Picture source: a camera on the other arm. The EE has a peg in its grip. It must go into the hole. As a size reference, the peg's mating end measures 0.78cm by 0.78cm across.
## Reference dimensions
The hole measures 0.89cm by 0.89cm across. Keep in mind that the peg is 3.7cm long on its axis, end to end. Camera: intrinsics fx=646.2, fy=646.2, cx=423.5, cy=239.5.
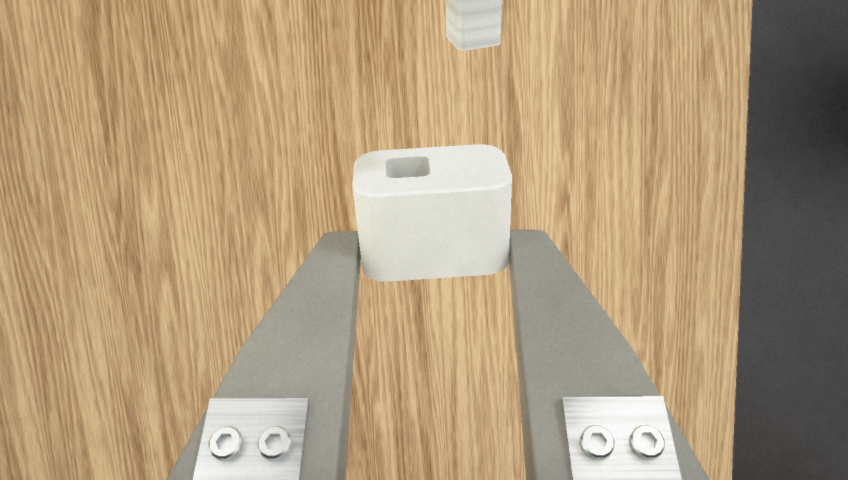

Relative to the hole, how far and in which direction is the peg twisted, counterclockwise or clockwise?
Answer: It's twisted 14° counterclockwise.
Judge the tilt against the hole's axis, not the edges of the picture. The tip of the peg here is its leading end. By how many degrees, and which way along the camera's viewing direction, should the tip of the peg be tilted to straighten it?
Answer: 6° toward the camera
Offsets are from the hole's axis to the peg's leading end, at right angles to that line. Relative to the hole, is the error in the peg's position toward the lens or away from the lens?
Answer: Toward the lens
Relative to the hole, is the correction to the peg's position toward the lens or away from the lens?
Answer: Away from the lens
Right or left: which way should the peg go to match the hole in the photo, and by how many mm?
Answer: Left, 13 mm
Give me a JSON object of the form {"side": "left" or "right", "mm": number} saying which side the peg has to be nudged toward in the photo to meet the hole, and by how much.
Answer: {"side": "left", "mm": 13}
